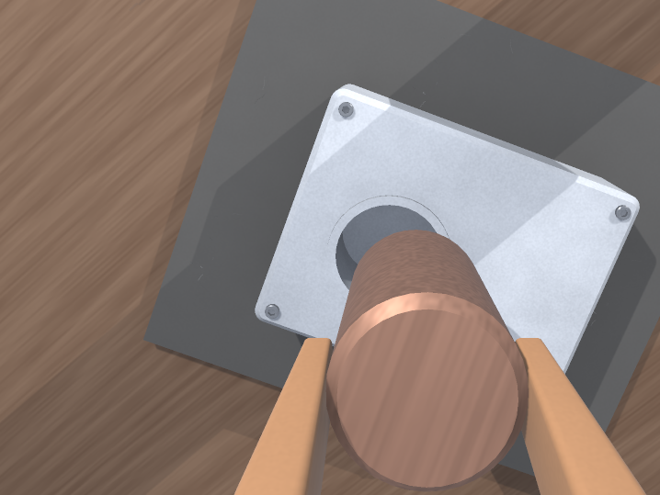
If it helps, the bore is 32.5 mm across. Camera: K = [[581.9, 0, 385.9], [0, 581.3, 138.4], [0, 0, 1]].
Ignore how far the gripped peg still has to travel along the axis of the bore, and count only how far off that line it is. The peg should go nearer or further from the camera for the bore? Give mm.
Further, 2.6 mm.
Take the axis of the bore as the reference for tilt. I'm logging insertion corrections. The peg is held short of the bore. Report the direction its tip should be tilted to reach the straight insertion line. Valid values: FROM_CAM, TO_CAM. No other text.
TO_CAM
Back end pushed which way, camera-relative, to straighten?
Away from the camera.
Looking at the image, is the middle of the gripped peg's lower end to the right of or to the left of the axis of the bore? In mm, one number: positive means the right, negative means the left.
6.7
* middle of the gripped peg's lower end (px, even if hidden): x=415, y=292
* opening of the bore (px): x=389, y=257
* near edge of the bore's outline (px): x=386, y=205
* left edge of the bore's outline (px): x=335, y=259
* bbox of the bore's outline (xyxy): [335, 205, 442, 307]
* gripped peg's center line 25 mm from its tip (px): x=419, y=328
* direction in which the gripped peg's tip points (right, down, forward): [0.02, -0.04, 1.00]
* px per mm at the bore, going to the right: 3.3
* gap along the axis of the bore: 32.8 mm
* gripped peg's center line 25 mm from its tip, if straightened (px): x=420, y=341
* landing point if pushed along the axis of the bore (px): x=410, y=247
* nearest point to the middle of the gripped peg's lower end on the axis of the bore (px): x=388, y=302
